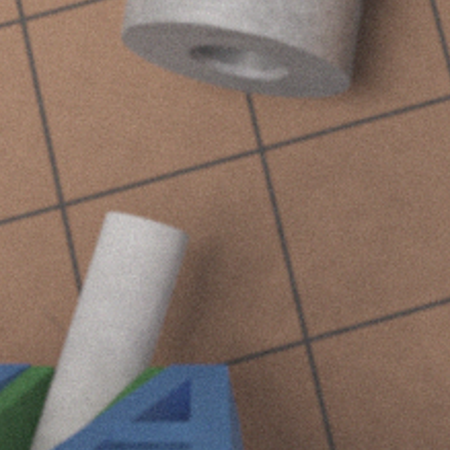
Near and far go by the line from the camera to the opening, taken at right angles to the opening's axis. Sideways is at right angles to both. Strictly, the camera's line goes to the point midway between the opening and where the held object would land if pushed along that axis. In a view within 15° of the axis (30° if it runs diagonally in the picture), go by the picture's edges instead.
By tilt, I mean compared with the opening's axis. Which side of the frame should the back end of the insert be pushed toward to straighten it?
Right
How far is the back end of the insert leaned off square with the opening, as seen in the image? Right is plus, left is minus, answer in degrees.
-7°
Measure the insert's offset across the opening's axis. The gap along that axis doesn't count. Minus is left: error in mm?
-4.9 mm
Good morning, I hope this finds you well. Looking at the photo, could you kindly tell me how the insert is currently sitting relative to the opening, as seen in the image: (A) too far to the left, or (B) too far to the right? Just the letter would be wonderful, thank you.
A
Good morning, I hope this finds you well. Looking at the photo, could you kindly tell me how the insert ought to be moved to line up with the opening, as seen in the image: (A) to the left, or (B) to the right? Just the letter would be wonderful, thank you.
B
